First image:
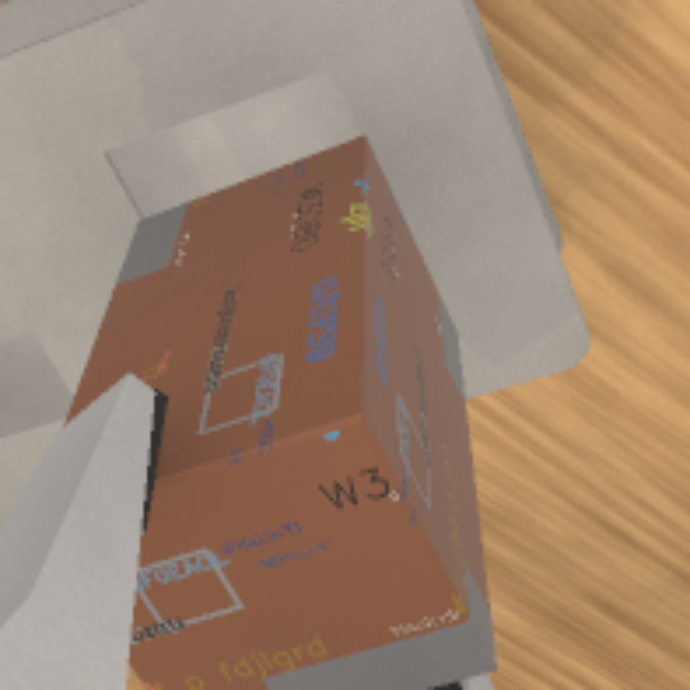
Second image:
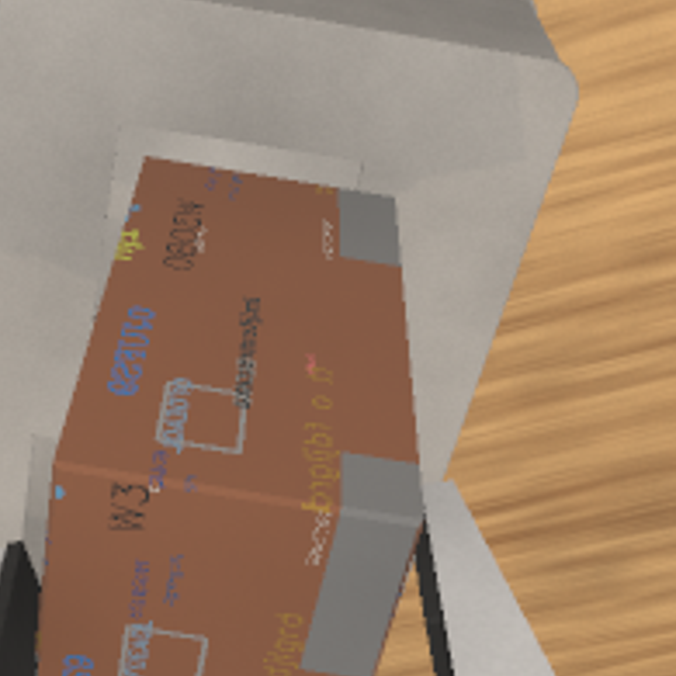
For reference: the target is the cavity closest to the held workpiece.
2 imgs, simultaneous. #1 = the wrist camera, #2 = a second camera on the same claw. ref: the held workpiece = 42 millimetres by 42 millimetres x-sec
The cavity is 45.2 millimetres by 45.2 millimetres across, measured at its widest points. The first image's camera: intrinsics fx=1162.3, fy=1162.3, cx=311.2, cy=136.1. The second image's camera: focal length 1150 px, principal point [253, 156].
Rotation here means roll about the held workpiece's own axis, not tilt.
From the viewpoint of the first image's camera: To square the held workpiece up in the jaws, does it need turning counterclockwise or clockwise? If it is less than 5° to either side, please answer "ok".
Counterclockwise

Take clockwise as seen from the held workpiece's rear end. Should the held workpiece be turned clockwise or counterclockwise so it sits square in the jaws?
Counterclockwise

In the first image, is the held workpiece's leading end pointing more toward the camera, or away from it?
Away

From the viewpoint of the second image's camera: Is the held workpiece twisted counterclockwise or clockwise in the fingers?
Clockwise

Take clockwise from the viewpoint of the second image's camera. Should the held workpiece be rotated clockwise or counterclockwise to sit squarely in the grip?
Counterclockwise
